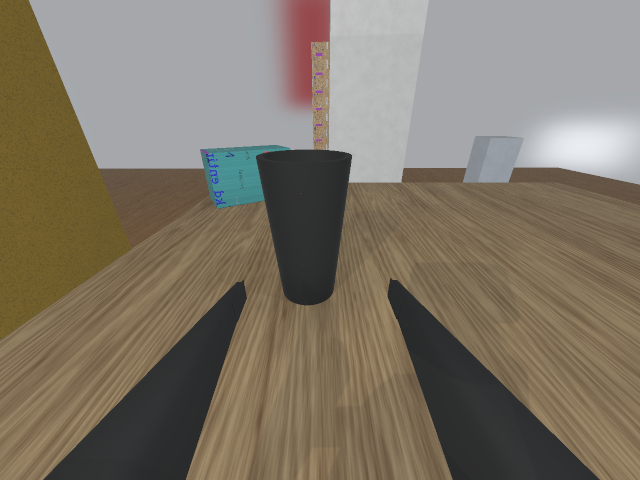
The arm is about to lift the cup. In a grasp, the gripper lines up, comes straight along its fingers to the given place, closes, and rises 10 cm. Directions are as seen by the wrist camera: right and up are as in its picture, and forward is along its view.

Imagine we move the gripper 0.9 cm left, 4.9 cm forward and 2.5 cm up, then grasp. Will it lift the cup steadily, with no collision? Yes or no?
No

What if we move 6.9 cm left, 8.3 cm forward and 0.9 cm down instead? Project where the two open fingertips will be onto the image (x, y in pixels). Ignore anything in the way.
(195, 280) and (281, 279)

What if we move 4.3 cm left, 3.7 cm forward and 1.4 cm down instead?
(199, 298) and (310, 297)
